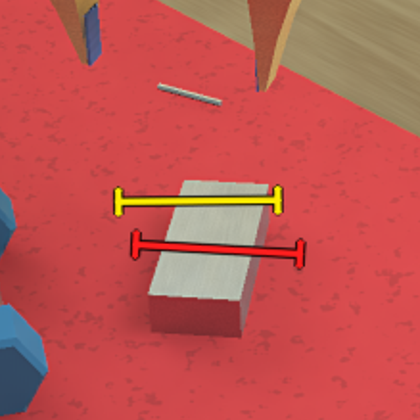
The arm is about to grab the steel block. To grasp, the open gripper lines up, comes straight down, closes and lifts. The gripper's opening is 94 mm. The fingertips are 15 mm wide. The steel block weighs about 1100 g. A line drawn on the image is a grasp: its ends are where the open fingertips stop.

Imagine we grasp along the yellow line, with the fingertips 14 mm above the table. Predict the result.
It swings in the fingers, since they grip too far from its center of mass.
